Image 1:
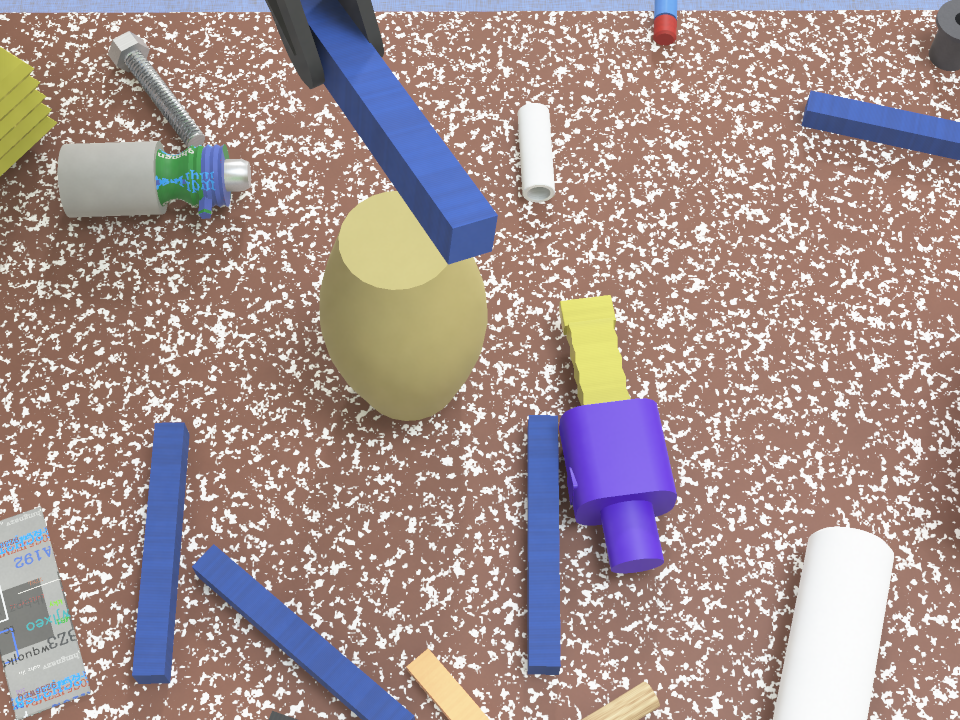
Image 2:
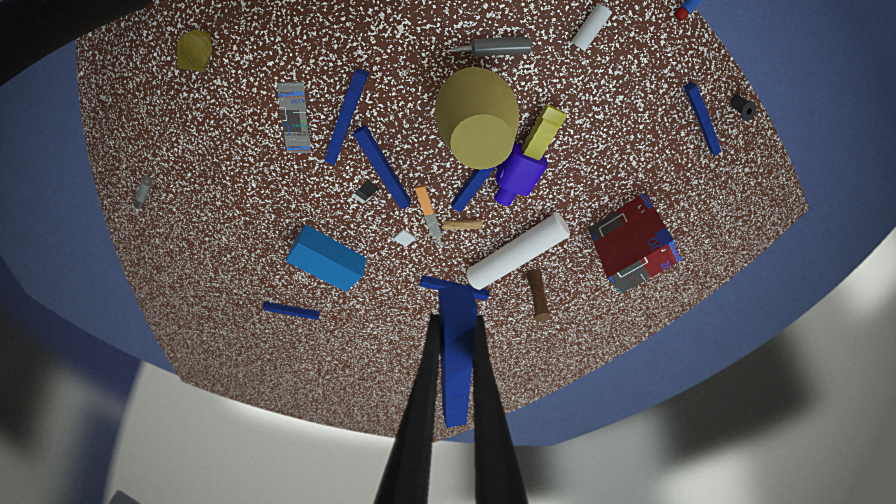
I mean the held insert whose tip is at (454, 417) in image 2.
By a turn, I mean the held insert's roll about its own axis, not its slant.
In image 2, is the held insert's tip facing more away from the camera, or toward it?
Away
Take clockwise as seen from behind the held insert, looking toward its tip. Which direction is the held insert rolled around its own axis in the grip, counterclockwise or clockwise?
Counterclockwise
